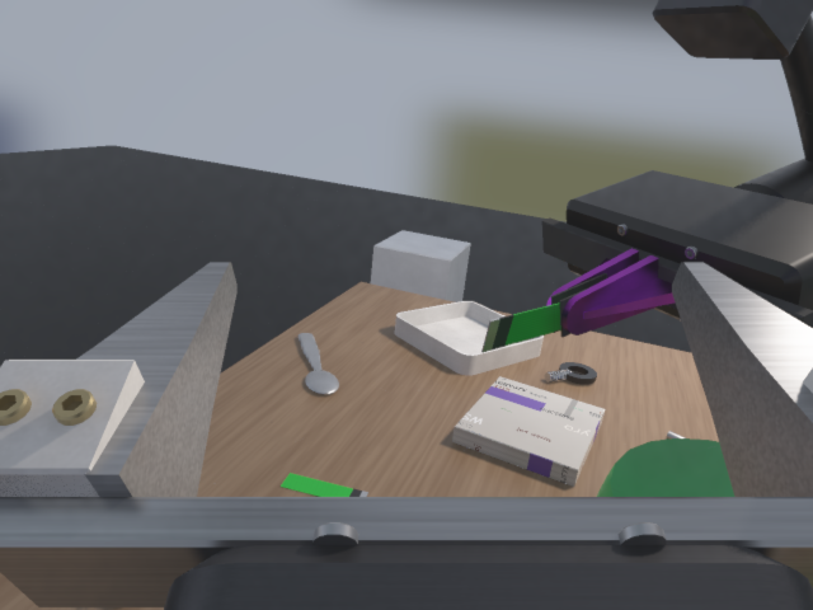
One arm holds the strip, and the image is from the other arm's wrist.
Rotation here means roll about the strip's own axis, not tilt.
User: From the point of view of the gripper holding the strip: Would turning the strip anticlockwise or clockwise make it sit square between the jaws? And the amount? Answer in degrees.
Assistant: Clockwise, 16°
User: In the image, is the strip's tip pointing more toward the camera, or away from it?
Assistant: Toward
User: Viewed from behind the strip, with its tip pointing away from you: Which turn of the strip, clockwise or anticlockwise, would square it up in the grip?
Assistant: Clockwise
